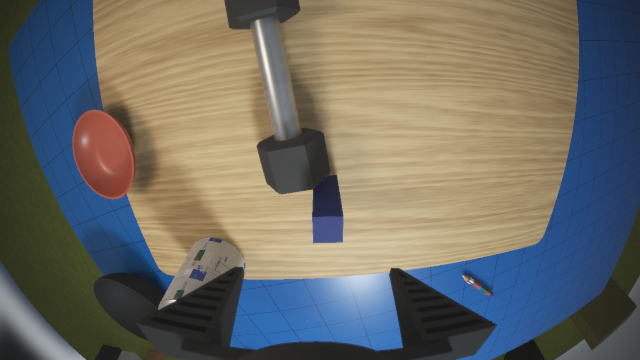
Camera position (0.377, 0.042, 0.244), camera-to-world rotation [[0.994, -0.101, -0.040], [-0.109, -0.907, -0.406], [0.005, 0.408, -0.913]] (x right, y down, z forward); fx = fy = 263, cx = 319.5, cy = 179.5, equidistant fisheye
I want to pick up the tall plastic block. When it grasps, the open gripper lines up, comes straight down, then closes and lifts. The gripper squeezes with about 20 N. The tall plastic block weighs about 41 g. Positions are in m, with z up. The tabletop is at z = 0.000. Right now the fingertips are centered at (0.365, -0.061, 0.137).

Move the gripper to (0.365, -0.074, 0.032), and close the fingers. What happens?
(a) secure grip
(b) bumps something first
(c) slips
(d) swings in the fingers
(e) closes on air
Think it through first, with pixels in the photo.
Open fingertips: (274, 201) and (364, 202)
Their height above the table: 0.032 m
Way in: clear.
The fingers overlap it by 0.046 m from their tips.
Width at the pads: 0.024 m
Once gripped, the pads press on it head-on.
Weight: about 41 g
Center of mass: (326, 205), 0.001 m horizontally from the middle of where it's gripped
The pads can hold that.
Answer: a
